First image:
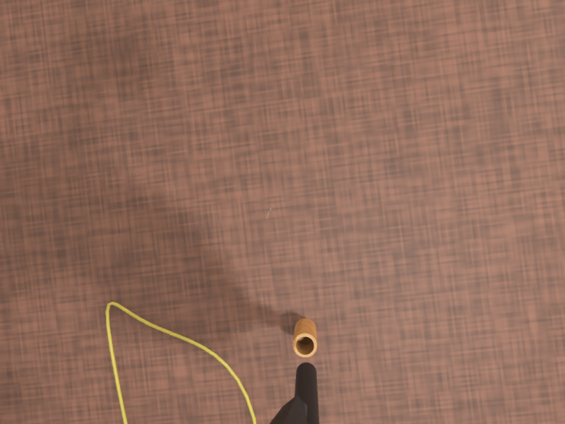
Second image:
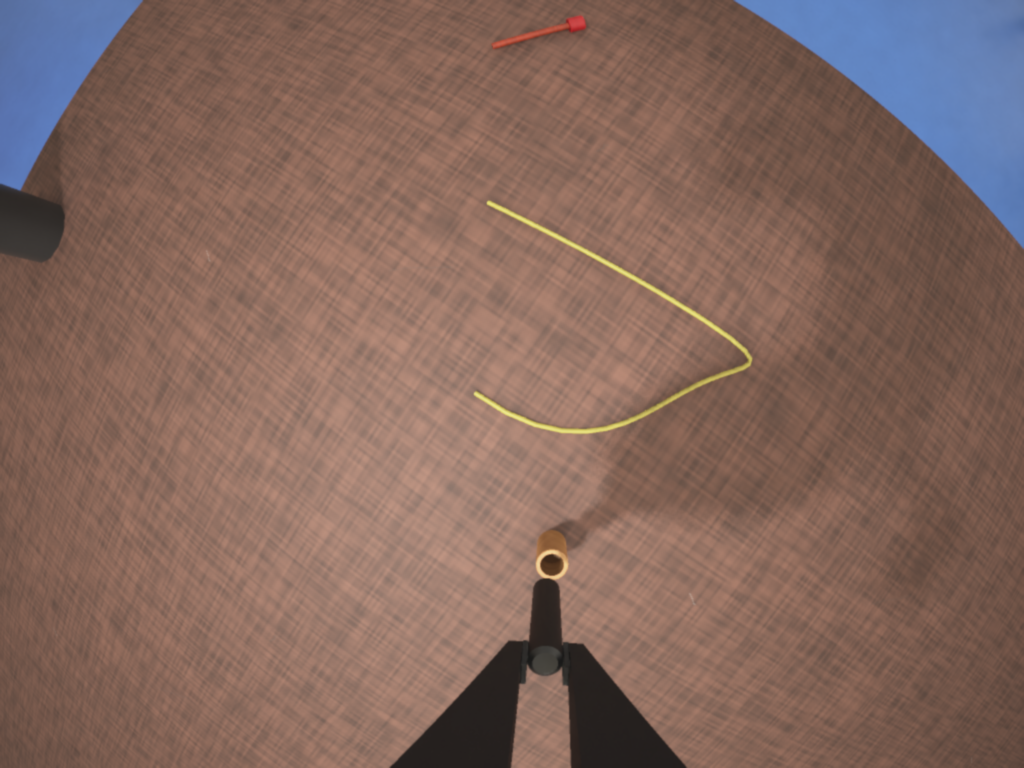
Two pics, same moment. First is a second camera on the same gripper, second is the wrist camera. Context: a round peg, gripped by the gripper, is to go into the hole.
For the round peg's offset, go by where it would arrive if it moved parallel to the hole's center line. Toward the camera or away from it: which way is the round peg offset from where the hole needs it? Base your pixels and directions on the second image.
Toward
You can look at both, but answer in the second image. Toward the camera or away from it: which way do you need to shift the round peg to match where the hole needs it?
Away
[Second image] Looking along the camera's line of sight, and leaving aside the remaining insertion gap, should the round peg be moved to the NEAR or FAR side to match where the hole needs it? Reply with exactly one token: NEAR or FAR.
FAR
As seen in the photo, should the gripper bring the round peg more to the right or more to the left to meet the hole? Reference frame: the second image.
It should bring it more to the right.
